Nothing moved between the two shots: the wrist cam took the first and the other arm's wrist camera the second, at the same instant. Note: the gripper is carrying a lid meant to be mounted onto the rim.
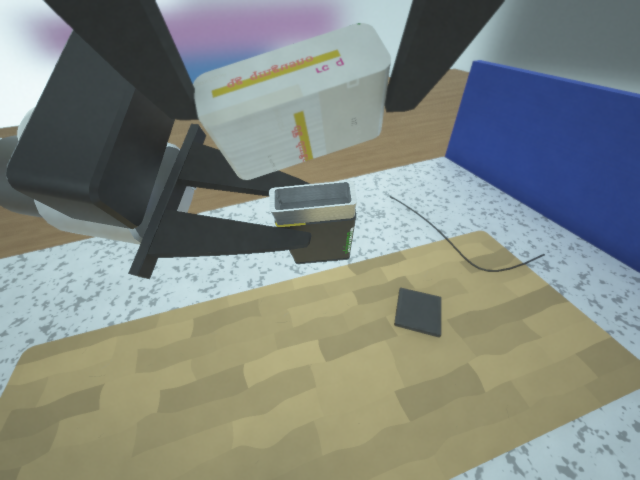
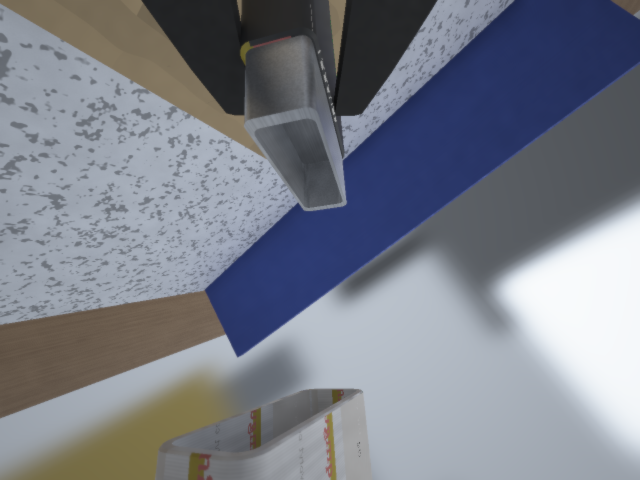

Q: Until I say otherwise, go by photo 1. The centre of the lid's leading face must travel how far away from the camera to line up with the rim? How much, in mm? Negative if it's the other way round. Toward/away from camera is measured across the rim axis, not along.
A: 6.5
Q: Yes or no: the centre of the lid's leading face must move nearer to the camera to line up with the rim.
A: No
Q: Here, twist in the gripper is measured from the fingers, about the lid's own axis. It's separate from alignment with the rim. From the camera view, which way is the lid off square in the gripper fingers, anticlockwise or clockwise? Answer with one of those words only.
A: anticlockwise
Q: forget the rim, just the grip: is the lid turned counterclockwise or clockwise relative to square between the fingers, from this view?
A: counterclockwise
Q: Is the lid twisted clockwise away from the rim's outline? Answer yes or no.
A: No
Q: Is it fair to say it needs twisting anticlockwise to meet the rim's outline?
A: No
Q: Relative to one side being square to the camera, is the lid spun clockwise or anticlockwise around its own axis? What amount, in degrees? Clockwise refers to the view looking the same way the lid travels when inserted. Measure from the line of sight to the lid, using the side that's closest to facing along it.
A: Anticlockwise, 6 deg
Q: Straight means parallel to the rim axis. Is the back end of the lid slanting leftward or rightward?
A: It slants leftward.
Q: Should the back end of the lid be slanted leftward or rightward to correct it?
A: It should be slanted rightward.
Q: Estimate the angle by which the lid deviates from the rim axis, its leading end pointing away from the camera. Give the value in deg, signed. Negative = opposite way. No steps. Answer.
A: -1
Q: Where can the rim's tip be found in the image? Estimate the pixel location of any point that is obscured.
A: (312,196)
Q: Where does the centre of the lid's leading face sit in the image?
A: (304,137)
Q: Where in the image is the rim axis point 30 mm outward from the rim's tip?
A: (305,156)
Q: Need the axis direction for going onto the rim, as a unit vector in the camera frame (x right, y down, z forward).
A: [0.05, 0.34, 0.94]
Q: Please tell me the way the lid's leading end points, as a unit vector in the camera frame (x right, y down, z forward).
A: [0.11, 0.34, 0.93]
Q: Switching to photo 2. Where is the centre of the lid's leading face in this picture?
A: (290,409)
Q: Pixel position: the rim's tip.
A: (308,175)
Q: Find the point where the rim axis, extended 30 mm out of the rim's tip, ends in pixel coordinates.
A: (316,308)
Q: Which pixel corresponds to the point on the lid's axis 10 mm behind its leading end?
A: (291,474)
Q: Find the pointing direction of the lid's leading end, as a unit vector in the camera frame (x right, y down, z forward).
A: [-0.06, -0.94, 0.34]
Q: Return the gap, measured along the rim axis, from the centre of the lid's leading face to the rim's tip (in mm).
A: 47.9 mm
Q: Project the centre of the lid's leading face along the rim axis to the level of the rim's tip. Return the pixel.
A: (283,181)
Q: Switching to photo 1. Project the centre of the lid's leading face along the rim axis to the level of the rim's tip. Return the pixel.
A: (315,208)
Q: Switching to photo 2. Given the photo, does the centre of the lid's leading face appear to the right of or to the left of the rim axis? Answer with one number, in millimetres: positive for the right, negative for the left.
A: -5.9
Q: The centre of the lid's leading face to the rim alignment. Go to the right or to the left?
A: Right
